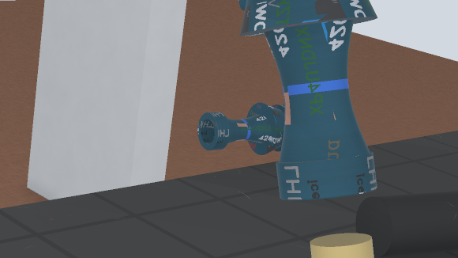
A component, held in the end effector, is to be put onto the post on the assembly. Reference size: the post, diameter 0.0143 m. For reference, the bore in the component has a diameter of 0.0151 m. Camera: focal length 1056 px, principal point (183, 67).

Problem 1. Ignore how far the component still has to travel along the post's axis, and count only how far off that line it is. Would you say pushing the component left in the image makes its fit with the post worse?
Yes
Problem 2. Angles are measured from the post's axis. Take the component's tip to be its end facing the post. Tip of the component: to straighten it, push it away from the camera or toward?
Away
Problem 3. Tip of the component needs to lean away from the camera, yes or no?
Yes
